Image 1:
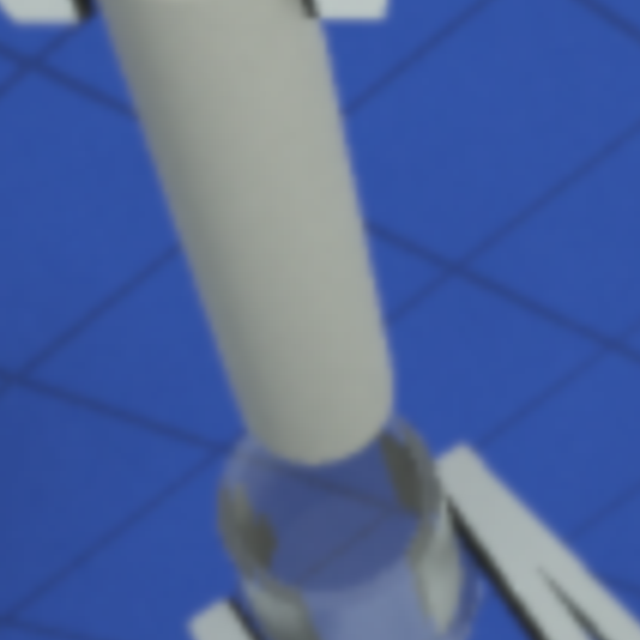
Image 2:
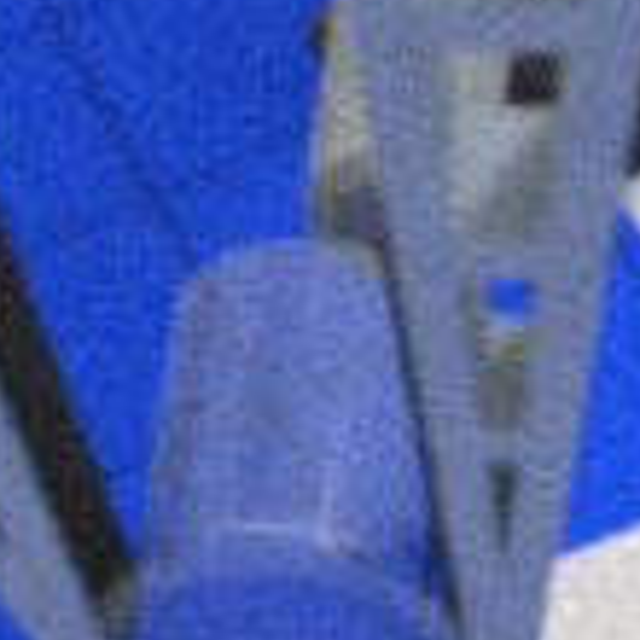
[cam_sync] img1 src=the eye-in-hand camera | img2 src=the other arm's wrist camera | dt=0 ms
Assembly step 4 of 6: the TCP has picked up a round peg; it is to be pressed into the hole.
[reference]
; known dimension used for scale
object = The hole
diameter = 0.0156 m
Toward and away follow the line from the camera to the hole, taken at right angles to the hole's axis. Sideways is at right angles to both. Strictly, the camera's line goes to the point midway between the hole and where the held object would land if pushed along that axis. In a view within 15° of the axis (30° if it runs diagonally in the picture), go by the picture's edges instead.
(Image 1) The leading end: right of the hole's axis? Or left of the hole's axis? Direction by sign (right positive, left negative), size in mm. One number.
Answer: +1.8

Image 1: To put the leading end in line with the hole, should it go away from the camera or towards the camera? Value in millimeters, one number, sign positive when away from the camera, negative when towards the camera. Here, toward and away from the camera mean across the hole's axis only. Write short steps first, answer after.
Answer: Image 1: leading end at [317, 397], hole at [329, 501]
Image 2: leading end at [393, 235], hole at [326, 341]
Let g be the gap along the axis, d the offset away from image 1's camera, and s the offset to the right in image 1
s ≈ 1.8 mm
In image 1 it looks 8.0 mm out along the axis: 0.35 g + 0.94 d - 0.01 s = 8.0
In image 2 it looks 7.4 mm out along the axis: 0.77 g - 0.57 d + 0.29 s = 7.4
Solving: g = 12.0 mm, d = 4.1 mm
Answer: -4.1
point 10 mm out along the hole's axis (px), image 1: [314, 459]
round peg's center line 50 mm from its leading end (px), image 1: [239, 108]
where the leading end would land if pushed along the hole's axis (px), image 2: [377, 379]
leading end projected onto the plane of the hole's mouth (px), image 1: [335, 450]

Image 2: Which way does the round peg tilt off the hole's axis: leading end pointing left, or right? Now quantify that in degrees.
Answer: left, 1°
